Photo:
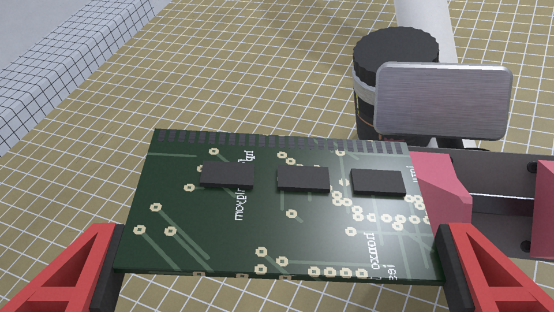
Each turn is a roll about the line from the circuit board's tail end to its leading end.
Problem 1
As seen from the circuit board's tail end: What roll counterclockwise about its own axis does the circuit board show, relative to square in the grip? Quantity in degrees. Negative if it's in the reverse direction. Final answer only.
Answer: -4
